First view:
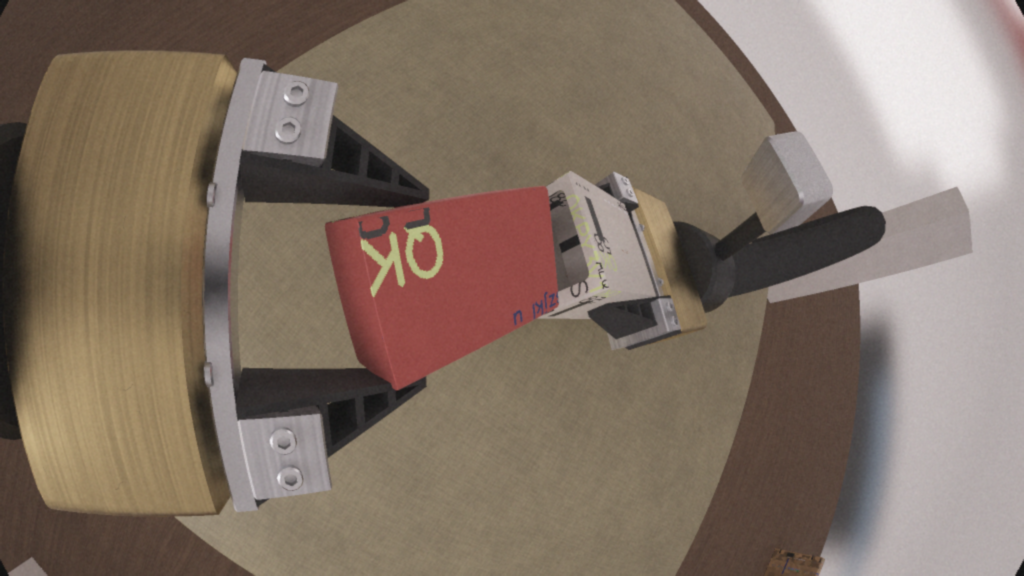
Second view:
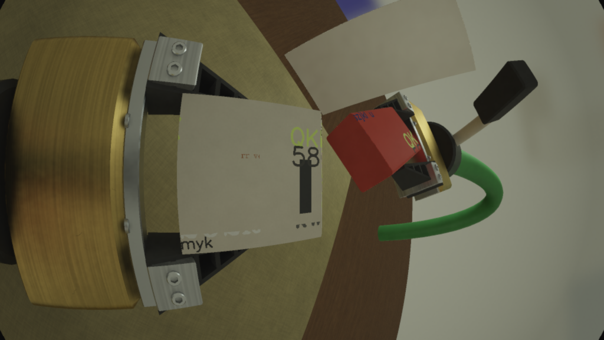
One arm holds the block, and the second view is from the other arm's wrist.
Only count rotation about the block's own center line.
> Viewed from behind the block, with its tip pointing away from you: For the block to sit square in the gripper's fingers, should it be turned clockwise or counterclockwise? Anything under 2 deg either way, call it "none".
counterclockwise
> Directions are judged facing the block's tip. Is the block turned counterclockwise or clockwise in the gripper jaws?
counterclockwise
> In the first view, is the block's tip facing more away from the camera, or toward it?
away
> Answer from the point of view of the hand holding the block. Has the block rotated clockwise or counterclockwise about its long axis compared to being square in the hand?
clockwise
